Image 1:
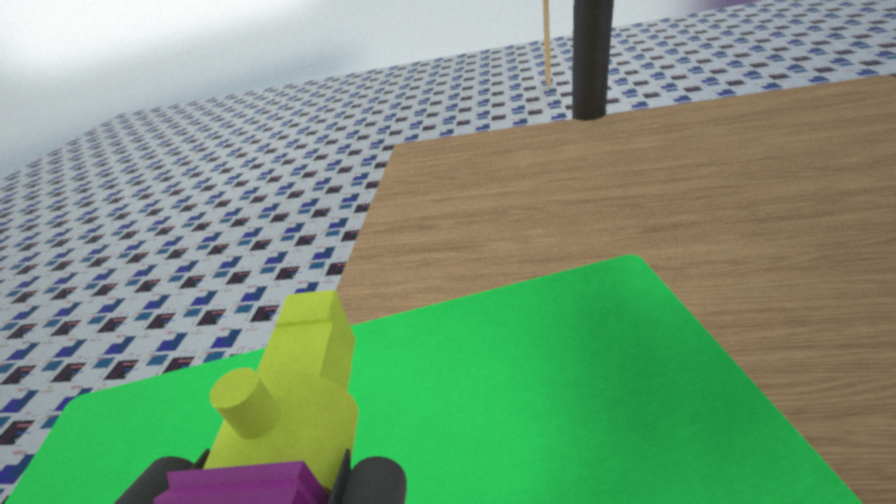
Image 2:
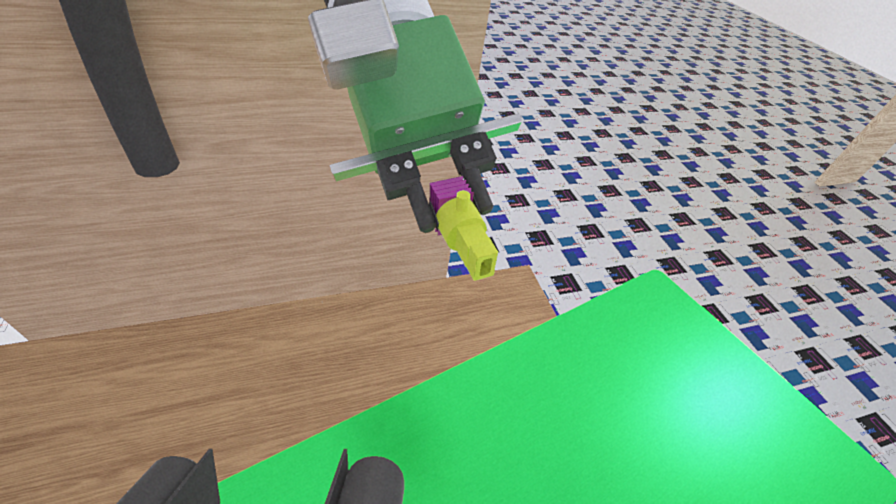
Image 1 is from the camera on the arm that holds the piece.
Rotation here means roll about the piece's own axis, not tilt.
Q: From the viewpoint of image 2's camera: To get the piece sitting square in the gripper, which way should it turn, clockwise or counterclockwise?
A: Counterclockwise

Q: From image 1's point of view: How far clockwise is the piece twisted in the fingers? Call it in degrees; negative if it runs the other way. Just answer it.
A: -6.9

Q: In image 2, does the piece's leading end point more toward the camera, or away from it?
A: Toward
